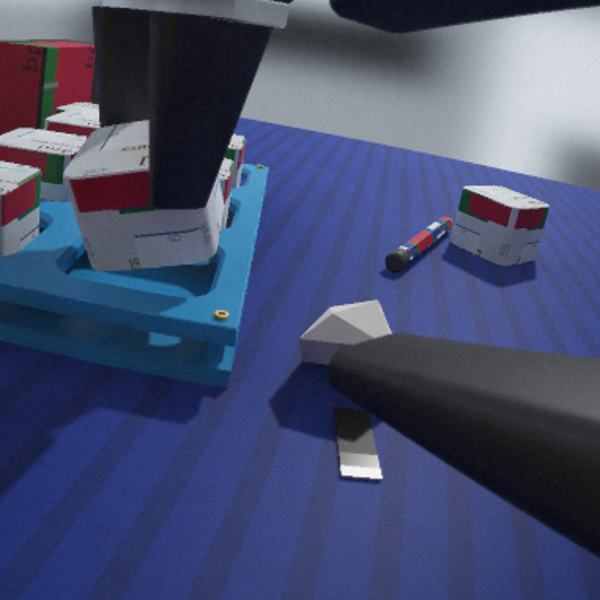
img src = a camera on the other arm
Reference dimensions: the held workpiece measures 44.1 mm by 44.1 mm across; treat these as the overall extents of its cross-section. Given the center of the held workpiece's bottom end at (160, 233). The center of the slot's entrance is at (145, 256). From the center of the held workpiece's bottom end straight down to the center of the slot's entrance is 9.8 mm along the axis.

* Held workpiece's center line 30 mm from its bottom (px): (141, 157)
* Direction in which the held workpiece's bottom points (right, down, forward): [0.15, 0.88, 0.44]
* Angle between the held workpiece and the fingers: 21 degrees
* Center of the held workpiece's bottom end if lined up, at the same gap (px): (147, 231)
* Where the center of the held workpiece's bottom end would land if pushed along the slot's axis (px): (157, 259)
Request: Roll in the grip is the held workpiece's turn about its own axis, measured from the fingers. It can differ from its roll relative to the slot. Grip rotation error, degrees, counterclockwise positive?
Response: -30°
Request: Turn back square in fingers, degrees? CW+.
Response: -30°
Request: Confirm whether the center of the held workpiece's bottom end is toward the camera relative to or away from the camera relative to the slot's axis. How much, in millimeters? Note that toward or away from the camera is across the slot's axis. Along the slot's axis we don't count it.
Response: Toward, 1.0 mm
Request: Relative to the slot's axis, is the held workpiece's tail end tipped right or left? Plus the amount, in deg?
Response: Left, 18 degrees
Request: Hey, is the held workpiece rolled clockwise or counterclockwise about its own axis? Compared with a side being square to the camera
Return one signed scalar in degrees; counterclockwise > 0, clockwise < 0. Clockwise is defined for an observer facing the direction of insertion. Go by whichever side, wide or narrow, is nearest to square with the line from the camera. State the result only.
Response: -17
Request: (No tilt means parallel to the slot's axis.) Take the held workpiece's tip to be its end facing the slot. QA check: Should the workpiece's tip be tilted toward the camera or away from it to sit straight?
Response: The tip should be tilted 10° toward the camera.
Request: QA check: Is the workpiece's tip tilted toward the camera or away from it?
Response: The tip is tilted 10° away from the camera.
